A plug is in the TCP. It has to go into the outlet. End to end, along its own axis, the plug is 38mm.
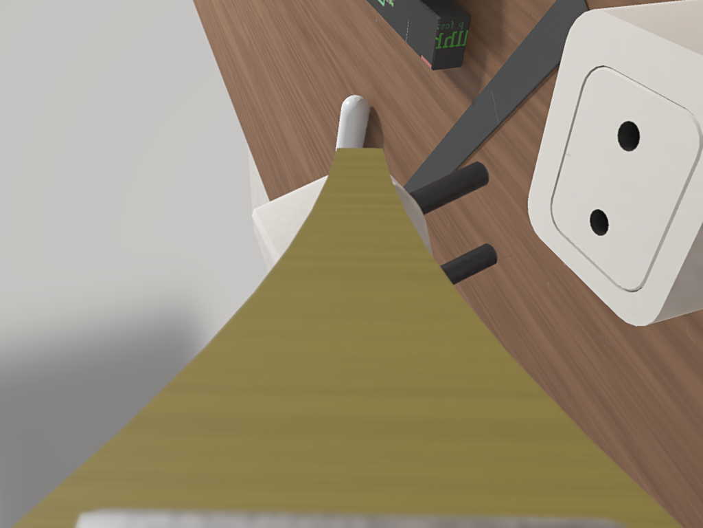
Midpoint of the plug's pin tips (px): (488, 214)
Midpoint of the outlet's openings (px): (612, 181)
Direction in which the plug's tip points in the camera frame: [0.89, -0.43, 0.14]
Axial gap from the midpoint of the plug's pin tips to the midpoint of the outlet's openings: 26.8 mm
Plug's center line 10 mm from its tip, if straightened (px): (438, 224)
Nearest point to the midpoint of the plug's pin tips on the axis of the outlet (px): (490, 206)
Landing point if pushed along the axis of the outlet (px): (610, 189)

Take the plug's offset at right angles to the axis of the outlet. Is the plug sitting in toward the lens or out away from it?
out

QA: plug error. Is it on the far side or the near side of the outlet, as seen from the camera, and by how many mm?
Far side, 1.2 mm

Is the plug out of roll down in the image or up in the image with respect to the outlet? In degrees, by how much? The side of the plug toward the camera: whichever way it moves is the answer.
1.5° up

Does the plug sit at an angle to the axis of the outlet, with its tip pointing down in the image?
No

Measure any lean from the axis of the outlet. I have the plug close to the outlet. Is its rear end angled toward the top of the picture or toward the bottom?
Bottom

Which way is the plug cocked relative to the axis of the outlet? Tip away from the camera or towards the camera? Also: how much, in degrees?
7.4° towards
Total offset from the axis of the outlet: 1.8 mm
